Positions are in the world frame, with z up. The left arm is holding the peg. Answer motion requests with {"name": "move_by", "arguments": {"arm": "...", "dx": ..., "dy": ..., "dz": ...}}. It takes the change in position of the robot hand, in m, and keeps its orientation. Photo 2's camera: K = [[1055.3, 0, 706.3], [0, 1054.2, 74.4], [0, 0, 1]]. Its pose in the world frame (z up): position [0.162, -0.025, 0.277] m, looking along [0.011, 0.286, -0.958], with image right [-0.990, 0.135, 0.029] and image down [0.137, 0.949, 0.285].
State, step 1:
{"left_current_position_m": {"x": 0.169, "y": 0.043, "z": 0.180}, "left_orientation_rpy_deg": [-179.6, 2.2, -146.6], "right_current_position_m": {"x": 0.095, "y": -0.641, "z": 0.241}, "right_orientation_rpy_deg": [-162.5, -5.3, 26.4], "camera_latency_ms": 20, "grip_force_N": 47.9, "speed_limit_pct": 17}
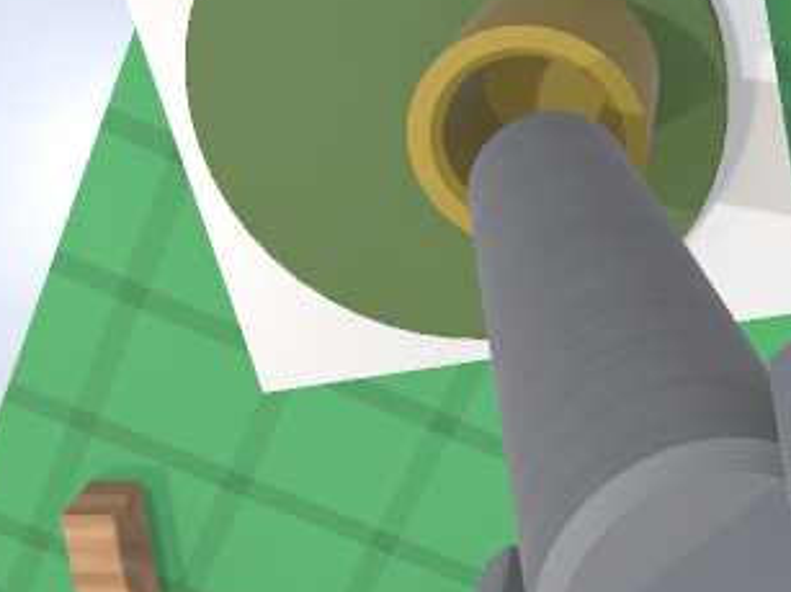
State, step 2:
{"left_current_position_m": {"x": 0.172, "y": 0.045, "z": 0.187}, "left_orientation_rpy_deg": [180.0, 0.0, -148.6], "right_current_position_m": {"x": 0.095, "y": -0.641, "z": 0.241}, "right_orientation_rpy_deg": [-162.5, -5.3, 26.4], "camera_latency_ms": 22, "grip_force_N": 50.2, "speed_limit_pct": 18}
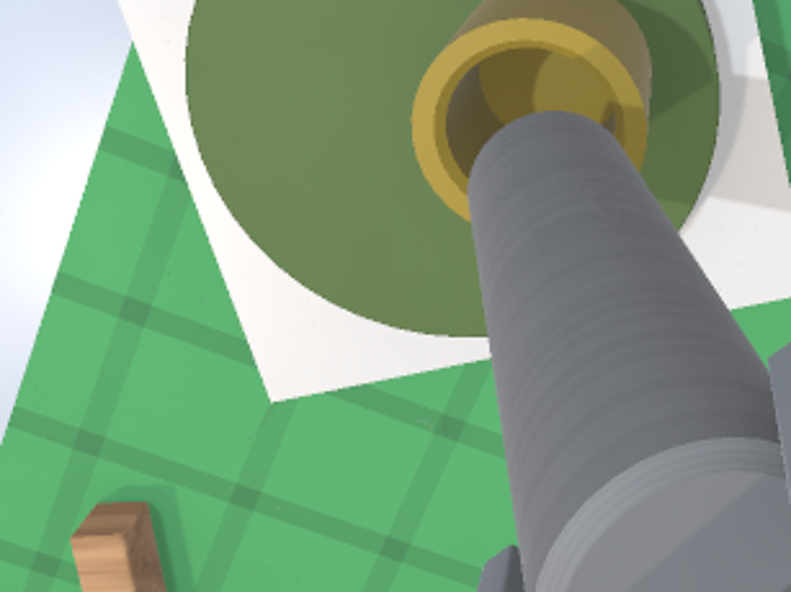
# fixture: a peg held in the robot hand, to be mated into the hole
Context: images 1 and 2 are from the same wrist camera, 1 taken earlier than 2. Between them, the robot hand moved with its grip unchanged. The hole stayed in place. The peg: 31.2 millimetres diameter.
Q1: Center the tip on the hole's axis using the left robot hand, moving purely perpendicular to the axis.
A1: {"name": "move_by", "arguments": {"arm": "left", "dx": 0.004, "dy": -0.007, "dz": 0.000}}
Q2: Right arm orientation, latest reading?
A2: [-162.5, -5.3, 26.4]
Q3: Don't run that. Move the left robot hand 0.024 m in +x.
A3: {"name": "move_by", "arguments": {"arm": "left", "dx": 0.024, "dy": 0.000, "dz": 0.000}}
